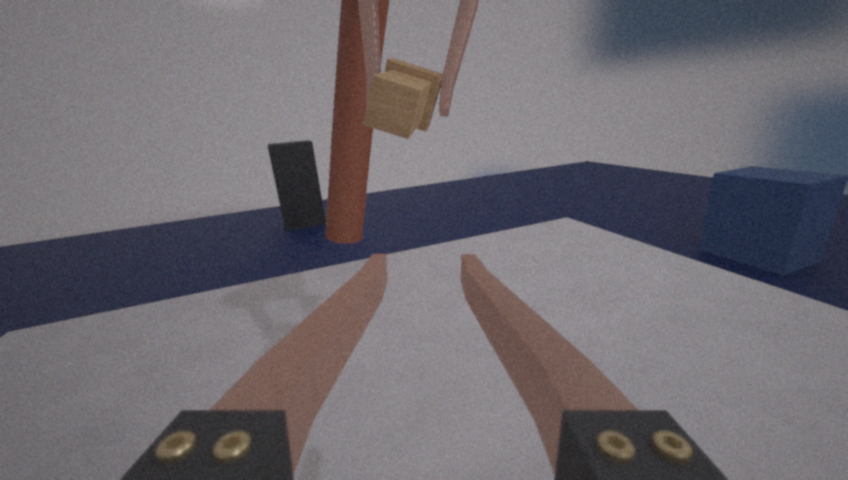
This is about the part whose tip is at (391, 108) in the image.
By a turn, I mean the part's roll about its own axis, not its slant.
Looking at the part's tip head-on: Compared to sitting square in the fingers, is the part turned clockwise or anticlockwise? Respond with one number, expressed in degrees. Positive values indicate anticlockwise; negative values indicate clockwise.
-14.5
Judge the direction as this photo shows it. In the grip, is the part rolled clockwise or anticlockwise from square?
Clockwise
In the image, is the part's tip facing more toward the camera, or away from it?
Toward
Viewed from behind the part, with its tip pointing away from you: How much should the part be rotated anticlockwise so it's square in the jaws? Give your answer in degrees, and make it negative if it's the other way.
-14.5
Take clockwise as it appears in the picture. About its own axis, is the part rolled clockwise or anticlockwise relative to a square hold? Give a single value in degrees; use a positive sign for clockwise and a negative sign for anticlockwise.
14.5
